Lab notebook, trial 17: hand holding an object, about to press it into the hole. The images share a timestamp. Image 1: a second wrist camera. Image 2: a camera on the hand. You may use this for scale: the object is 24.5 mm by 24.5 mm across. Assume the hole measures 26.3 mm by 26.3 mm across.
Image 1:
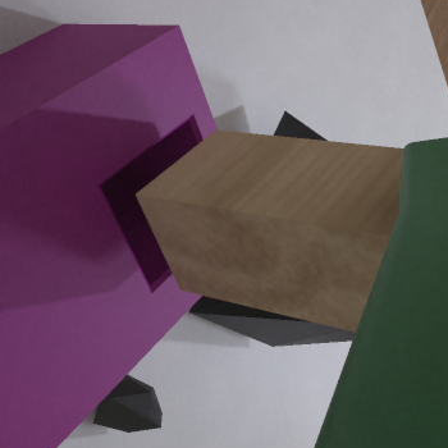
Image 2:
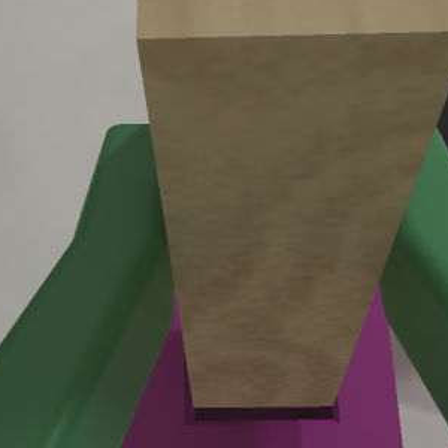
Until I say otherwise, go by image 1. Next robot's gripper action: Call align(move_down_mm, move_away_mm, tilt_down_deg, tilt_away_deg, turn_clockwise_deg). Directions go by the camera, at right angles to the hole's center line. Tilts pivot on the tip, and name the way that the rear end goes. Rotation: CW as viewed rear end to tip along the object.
align(-0.5, 0.5, 0, 0, 0)
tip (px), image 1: (198, 208)
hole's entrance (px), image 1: (172, 202)
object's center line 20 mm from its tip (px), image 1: (274, 221)
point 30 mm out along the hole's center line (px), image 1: (284, 220)
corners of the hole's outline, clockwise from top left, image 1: (103, 186), (192, 119), (228, 214), (153, 287)
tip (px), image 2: (260, 338)
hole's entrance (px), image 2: (259, 347)
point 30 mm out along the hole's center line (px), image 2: (263, 293)
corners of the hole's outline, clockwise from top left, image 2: (190, 282), (323, 280), (334, 418), (190, 419)
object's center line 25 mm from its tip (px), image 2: (263, 290)
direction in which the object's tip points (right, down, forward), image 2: [0.04, 0.53, 0.85]
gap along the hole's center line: 8 mm
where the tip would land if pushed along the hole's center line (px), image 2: (259, 351)
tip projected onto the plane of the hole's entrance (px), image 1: (170, 204)
